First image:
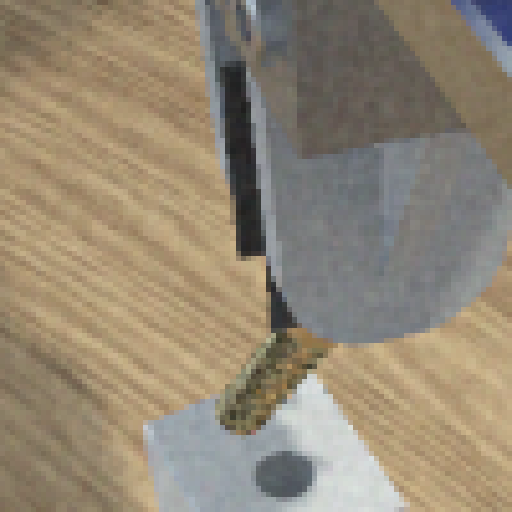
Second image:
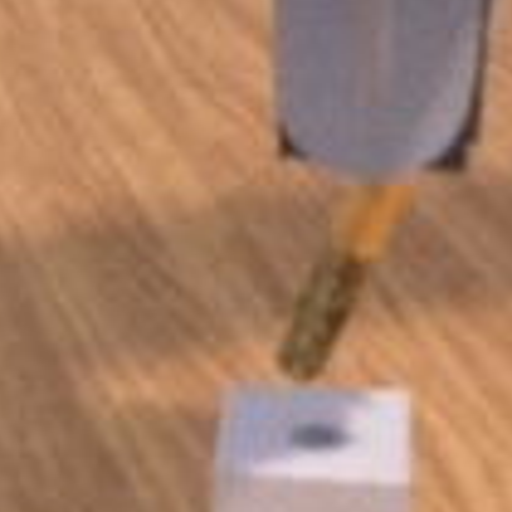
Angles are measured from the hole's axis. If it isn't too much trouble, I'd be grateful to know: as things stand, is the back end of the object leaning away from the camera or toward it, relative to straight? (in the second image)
Toward
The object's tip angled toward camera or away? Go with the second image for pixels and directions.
away
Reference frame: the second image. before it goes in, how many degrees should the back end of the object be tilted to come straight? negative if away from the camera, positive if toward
-24.1°
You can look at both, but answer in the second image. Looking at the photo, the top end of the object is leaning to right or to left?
right
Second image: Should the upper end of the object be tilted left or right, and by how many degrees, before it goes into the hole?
Left, 15.8 degrees
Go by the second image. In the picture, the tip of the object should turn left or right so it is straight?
right
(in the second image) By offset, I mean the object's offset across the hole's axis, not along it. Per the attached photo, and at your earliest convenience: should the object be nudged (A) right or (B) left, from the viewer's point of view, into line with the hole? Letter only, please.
A
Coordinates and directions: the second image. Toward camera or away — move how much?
5 mm toward the camera.
